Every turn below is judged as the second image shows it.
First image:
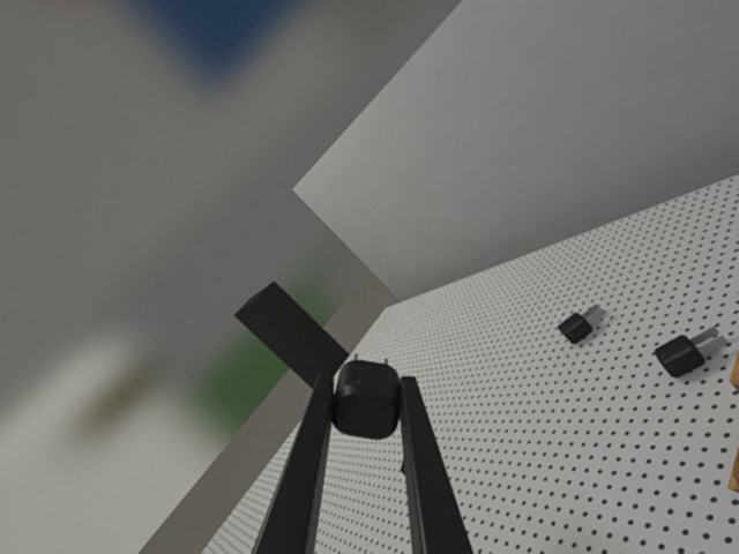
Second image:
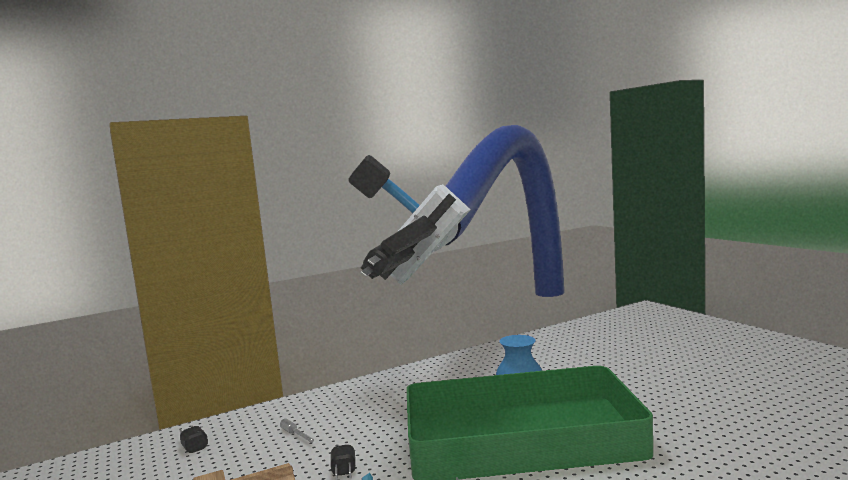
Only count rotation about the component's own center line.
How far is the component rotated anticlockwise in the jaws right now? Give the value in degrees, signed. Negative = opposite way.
+8

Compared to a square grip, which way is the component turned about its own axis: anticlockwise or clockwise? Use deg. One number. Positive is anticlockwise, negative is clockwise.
+8
